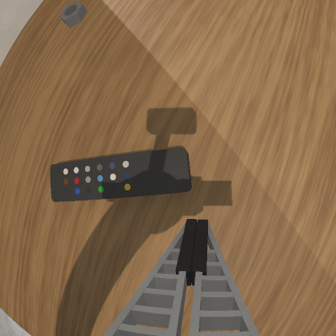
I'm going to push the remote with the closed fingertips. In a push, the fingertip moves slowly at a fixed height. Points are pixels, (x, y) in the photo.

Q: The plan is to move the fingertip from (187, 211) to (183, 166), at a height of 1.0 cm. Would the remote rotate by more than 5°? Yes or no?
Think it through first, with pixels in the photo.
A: In the photo, it goes mostly up.
The center of mass is at (113, 177).
The push's line passes right of the center of mass.
Pushing up, right of the center of mass, turns it counterclockwise.
Answer: Yes
